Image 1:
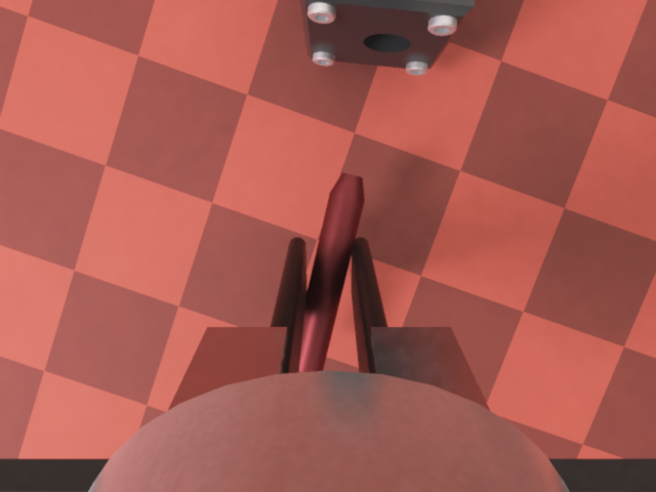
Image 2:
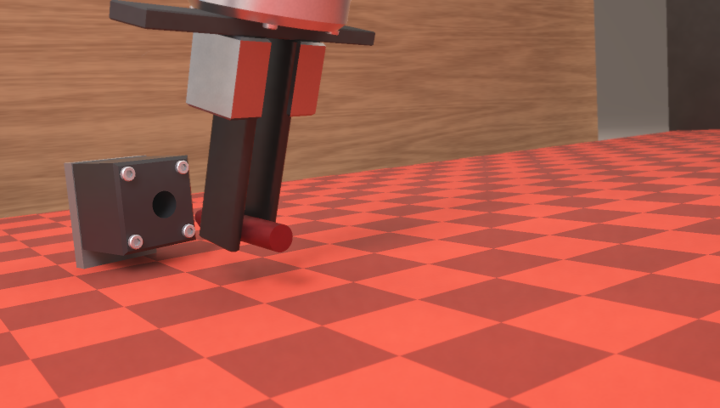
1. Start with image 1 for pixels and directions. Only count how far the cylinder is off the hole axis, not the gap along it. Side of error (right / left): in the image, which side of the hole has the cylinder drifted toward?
Left
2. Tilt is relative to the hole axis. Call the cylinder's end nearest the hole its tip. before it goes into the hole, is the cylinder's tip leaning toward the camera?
yes
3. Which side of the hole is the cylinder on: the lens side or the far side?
the far side
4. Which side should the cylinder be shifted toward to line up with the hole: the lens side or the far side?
the lens side
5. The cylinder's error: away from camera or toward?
Away from the camera.
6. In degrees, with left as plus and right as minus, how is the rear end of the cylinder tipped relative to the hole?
+8°
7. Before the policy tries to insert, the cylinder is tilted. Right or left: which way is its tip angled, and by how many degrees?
Right, 8 degrees
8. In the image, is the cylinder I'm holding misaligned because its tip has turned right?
Yes
